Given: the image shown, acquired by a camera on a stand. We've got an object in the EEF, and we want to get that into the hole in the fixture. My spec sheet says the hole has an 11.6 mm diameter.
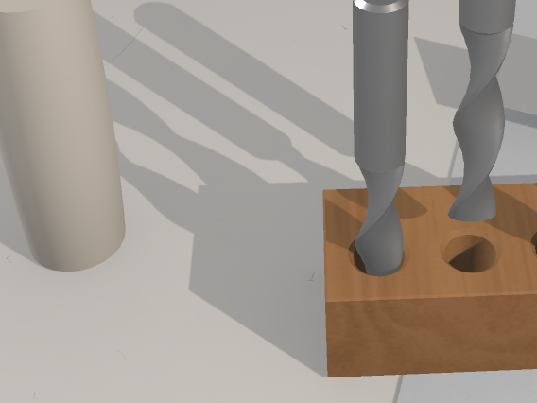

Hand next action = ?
It's lined up and straight, so guide it straight in.
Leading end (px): (472, 213)
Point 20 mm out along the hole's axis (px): (475, 184)
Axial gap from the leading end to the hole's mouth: 11 mm
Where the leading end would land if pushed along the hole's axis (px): (469, 250)
